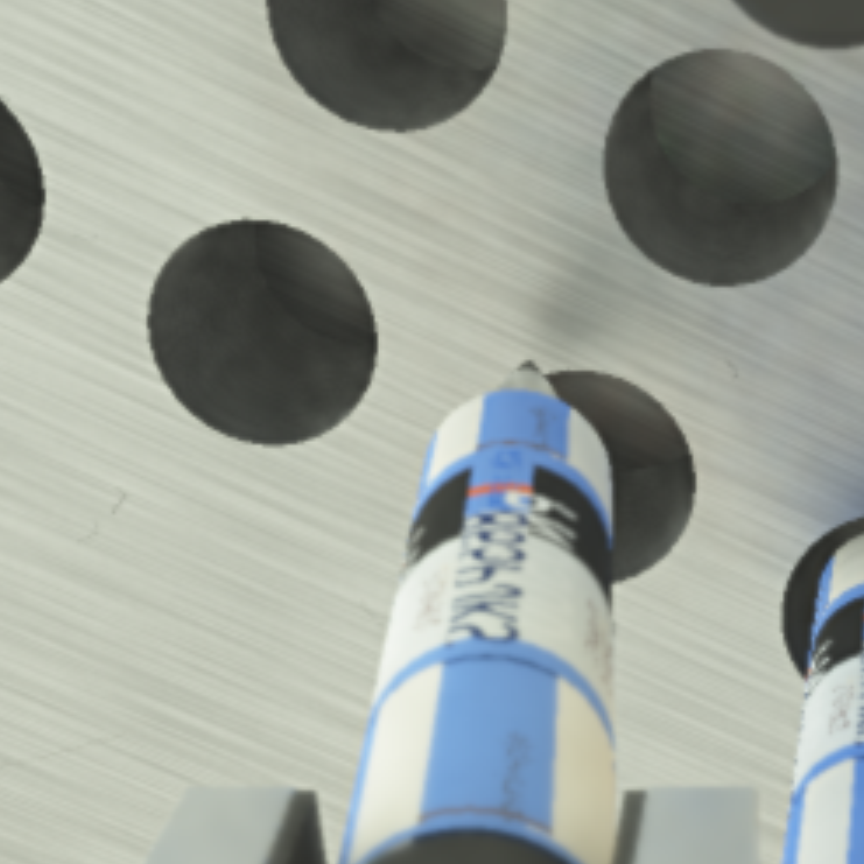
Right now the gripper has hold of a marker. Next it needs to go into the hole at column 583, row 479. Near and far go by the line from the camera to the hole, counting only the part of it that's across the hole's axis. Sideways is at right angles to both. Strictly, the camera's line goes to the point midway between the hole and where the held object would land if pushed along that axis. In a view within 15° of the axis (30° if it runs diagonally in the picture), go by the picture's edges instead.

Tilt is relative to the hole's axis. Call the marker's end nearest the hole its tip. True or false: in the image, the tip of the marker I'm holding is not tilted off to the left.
False
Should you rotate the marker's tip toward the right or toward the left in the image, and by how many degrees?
Toward the right, 6°
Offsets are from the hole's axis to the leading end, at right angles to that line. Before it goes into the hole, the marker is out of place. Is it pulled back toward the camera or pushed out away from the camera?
Pulled back
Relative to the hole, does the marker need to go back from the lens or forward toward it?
Back from the lens, 9.7 mm.
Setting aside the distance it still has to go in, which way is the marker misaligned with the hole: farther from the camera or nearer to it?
Nearer
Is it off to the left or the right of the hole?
left
